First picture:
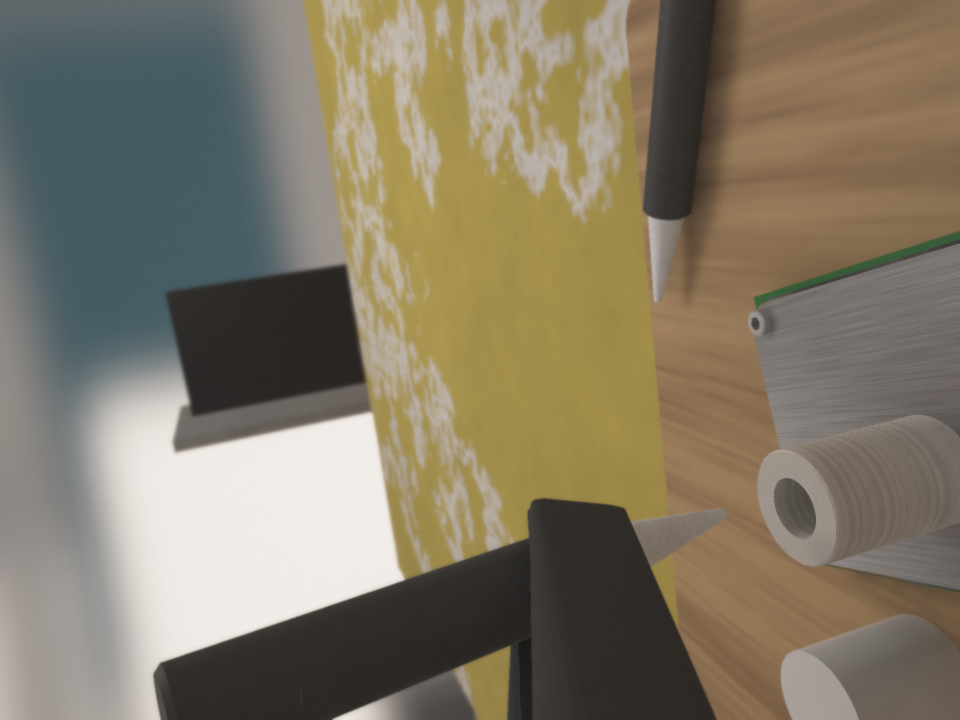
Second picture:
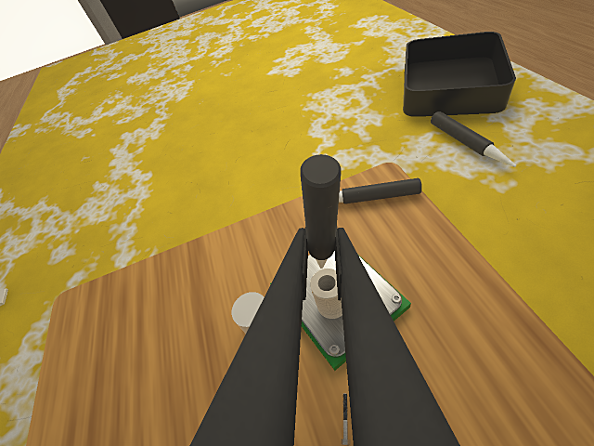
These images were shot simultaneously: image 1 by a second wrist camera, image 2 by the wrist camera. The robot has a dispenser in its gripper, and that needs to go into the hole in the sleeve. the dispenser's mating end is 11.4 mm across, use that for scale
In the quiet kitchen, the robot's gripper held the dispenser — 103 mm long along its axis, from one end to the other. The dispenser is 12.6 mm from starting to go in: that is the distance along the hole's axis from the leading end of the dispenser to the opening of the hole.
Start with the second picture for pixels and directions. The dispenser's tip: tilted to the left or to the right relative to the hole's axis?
left

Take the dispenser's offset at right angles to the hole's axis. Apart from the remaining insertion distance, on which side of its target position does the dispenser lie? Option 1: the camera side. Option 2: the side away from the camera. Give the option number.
2

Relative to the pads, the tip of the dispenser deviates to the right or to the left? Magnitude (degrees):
0.0°

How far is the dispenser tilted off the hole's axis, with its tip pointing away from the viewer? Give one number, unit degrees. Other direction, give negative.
12.4

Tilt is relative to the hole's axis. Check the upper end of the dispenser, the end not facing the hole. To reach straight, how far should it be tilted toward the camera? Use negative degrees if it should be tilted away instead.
-12.4°
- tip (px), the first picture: (721, 514)
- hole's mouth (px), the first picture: (794, 508)
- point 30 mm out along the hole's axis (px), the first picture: (656, 547)
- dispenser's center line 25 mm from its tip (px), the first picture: (623, 551)
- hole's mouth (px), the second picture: (326, 282)
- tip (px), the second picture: (321, 267)
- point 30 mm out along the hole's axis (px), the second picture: (320, 258)
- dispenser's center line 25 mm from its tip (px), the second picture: (321, 252)
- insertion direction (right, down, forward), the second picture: [0.20, 0.61, 0.77]
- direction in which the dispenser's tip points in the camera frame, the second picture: [0.07, 0.46, 0.89]
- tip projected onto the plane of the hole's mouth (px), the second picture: (324, 276)
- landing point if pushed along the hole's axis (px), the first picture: (776, 498)

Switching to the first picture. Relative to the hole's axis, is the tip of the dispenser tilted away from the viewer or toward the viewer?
away
